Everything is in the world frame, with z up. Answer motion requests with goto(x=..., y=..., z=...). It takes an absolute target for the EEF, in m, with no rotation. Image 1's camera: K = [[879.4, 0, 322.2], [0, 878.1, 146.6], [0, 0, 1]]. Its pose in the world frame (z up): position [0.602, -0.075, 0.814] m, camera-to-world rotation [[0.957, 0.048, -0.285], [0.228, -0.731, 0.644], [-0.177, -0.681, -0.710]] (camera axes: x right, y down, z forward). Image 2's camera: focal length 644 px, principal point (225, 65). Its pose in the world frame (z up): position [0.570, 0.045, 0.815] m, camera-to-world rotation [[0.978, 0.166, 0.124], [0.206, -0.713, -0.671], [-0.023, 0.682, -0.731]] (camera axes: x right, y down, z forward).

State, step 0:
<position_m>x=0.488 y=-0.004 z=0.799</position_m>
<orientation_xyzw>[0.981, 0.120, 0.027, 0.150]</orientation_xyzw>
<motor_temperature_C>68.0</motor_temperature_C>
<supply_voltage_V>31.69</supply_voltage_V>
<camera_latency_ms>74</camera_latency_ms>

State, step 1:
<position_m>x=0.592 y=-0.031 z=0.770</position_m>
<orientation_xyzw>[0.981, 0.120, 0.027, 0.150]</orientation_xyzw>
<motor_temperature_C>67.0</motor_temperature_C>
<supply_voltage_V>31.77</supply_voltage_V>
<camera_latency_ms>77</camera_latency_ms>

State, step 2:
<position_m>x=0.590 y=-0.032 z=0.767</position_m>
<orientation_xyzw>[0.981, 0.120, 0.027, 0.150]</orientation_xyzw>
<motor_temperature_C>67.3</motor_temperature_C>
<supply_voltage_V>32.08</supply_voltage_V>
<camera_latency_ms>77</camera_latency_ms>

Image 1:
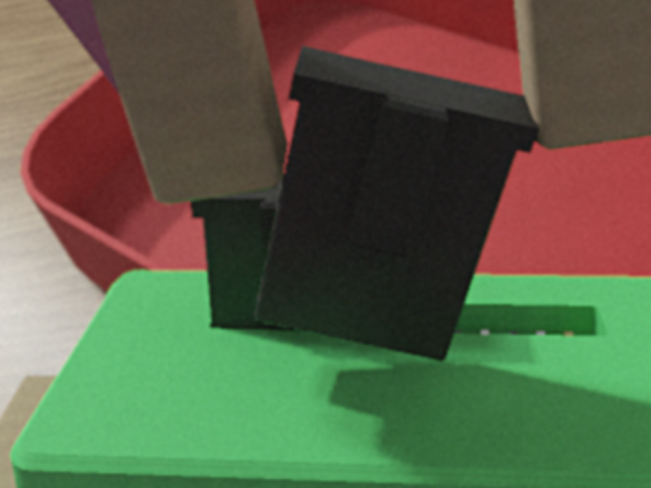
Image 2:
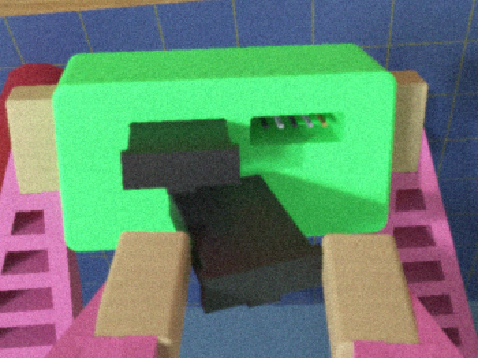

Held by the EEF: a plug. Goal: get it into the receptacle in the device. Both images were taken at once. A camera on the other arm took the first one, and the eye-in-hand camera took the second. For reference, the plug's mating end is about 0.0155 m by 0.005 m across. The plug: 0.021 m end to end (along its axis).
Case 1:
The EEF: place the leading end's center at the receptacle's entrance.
goto(x=0.602, y=-0.024, z=0.758)
